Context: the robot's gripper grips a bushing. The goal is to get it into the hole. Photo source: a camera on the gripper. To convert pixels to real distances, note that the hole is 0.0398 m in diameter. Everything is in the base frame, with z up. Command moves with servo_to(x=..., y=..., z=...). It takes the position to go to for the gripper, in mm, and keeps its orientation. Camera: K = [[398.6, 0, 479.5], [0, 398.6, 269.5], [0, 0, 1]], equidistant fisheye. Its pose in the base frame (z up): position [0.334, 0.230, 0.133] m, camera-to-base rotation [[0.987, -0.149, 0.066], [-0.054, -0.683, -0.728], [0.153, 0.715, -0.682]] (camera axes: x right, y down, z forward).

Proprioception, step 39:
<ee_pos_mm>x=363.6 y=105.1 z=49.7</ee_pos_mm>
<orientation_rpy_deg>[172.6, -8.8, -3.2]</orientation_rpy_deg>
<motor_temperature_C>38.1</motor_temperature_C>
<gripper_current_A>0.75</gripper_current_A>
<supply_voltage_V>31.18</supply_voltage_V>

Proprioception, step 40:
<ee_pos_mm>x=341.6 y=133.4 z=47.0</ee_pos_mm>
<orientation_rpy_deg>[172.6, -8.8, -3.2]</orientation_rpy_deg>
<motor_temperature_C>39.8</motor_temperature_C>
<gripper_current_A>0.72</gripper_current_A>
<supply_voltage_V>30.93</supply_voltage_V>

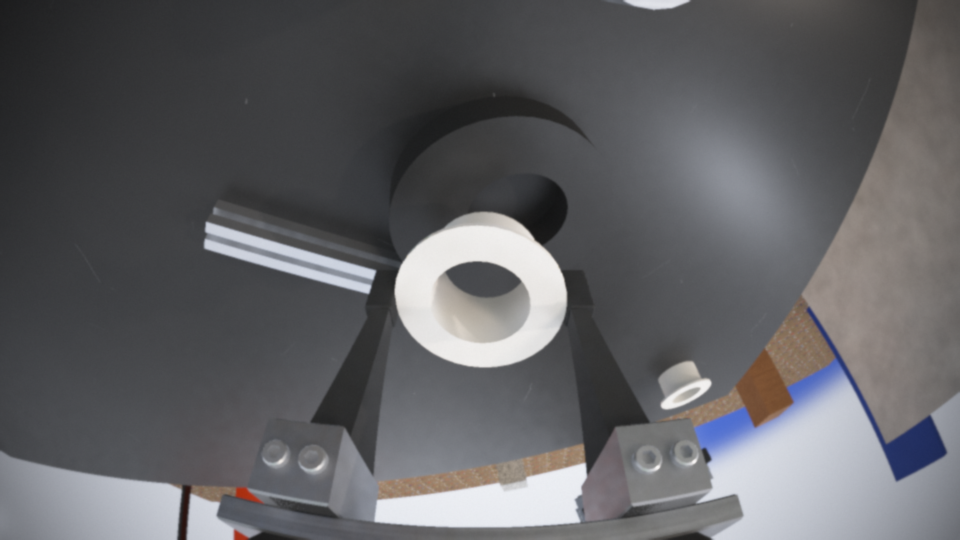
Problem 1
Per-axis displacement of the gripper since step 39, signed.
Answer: x=-22.0 y=28.3 z=-2.7
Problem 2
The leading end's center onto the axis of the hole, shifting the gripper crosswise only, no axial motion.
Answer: servo_to(x=357.5, y=136.9, z=47.0)
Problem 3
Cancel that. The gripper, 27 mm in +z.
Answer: servo_to(x=341.6, y=133.4, z=74.0)
